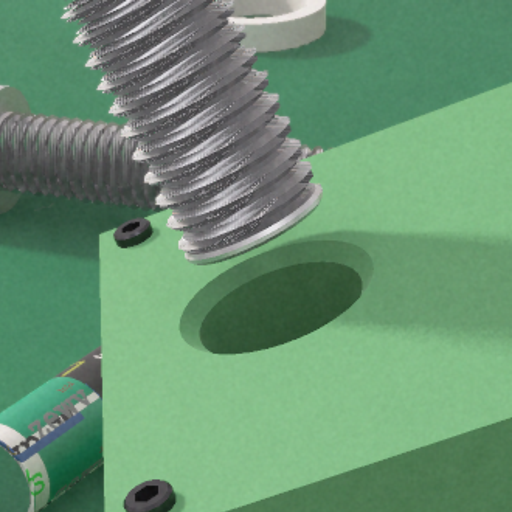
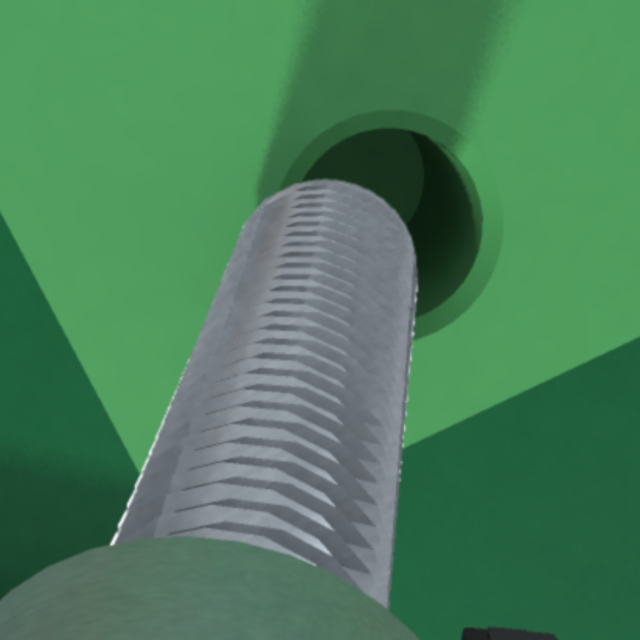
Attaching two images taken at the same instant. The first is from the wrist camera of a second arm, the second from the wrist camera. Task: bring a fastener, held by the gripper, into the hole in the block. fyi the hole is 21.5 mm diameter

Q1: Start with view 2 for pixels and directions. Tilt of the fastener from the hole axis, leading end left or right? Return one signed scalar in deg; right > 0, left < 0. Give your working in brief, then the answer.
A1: Leading end at (326, 266)
50 mm back along its center line: (279, 460)
If it were straight, that would be at (356, 354)
The difference has a component of 74.2 px left
At about 12.65 px/mm, that's 74.2 / 12.65 = 5.9 mm
Its tail end leans asin(5.9 / 50) = 7° that way, so its leading end points right
Answer: +7
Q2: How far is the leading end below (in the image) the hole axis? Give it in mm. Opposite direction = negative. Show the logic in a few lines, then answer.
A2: Leading end at (326, 266), hole at (387, 229)
Gap along the axis ≈ 5.9 mm
Pushed straight in, it lands at (324, 258)
Its miss has a component of 29.3 px down in the image
Scale that way ≈ 9.14 px/mm
Offset = 29.3 / 9.14 = 3.2 mm
Answer: +3.2
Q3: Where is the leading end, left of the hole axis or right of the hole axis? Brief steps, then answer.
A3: Leading end at (326, 266), hole at (387, 229)
Gap along the axis ≈ 5.9 mm
Pushed straight in, it lands at (324, 258)
Its miss has a component of 62.6 px left
Scale that way ≈ 9.05 px/mm
Offset = 62.6 / 9.05 = 6.9 mm
Answer: Left
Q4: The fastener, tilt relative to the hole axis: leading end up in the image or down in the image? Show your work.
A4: Leading end at (326, 266)
50 mm back along its center line: (279, 460)
If it were straight, that would be at (356, 354)
The difference has a component of 109.8 px down in the image
At about 12.38 px/mm, that's 109.8 / 12.38 = 8.9 mm
Its tail end leans asin(8.9 / 50) = 10° that way, so its leading end points up in the image
Answer: Up
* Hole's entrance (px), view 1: (274, 295)
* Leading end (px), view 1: (255, 229)
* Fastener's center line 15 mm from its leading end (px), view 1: (203, 124)
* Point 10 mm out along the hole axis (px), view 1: (248, 227)
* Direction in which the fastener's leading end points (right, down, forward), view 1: [0.46, 0.83, 0.30]
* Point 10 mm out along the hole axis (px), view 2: (395, 240)
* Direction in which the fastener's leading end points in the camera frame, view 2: [0.13, -0.47, 0.87]
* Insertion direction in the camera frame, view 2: [0.02, -0.31, 0.95]
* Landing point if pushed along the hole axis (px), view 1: (270, 268)
